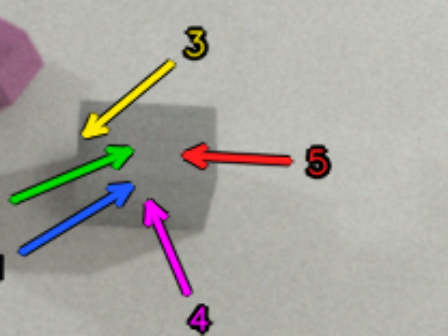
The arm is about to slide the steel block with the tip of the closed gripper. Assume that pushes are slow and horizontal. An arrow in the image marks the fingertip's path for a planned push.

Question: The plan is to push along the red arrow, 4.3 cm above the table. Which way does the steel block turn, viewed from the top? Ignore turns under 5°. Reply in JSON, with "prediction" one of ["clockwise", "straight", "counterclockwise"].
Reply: {"prediction": "straight"}
